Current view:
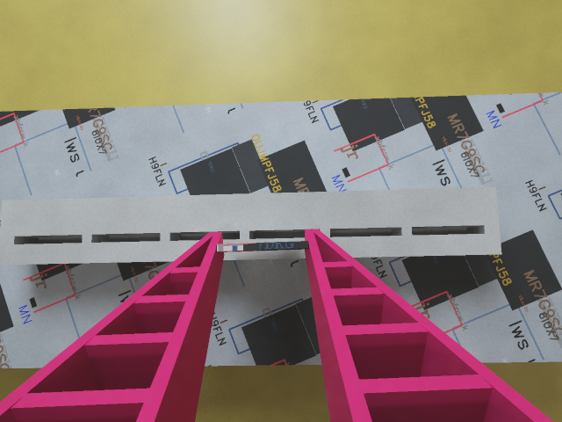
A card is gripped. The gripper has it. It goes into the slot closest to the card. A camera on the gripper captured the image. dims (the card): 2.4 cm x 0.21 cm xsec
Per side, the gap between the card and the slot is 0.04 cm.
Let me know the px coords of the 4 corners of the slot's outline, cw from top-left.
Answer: (249, 230), (320, 229), (320, 237), (249, 239)
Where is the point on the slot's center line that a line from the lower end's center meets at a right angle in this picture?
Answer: (284, 233)
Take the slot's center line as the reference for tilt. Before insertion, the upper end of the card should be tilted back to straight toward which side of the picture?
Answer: Left
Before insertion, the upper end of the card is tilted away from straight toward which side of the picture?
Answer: Right
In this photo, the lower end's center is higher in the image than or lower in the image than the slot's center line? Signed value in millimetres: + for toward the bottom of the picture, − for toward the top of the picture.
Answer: +4.8
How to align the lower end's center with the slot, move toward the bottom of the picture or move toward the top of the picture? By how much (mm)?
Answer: up, 4.8 mm
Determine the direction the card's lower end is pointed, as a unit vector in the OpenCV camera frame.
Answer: [-0.01, 0.11, 0.99]
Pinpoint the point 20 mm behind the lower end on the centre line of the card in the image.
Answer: (264, 247)
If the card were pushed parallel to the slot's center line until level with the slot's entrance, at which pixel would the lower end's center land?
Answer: (266, 247)
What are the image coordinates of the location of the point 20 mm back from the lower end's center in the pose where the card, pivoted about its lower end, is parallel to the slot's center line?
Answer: (260, 247)
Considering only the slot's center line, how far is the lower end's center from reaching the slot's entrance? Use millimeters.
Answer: Unclear from nearly end-on: about 0 to 5 mm. A look from the side would help.
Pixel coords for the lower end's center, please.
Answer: (266, 247)
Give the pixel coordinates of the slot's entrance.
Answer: (284, 234)
